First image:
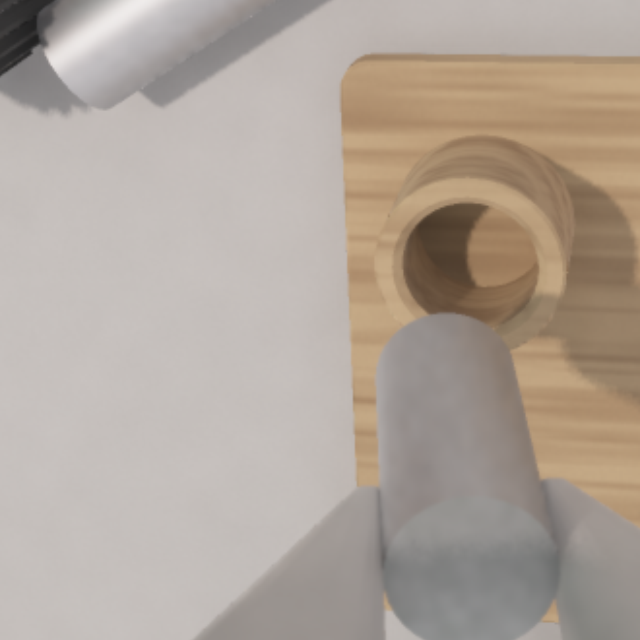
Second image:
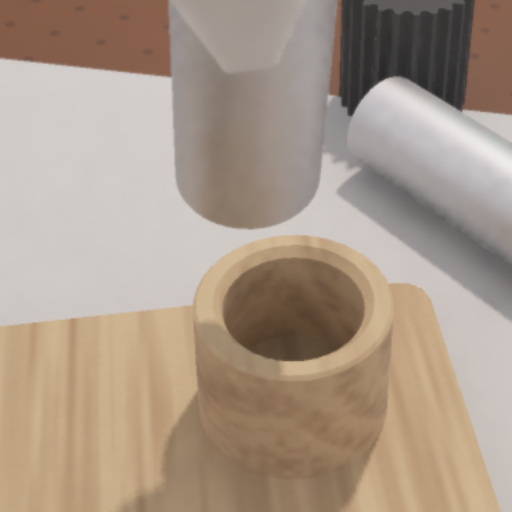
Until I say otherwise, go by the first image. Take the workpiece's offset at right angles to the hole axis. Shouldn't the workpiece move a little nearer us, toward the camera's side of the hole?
Yes
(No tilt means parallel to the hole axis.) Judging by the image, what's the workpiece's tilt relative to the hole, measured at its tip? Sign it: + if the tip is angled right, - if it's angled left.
-10°
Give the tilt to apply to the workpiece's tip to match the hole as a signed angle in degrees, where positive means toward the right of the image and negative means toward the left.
+10°
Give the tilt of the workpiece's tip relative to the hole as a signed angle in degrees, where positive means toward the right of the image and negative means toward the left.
-10°
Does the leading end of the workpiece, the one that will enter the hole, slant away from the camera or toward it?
away
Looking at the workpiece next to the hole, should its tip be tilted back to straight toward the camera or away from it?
Its tip should be tilted back toward the camera.
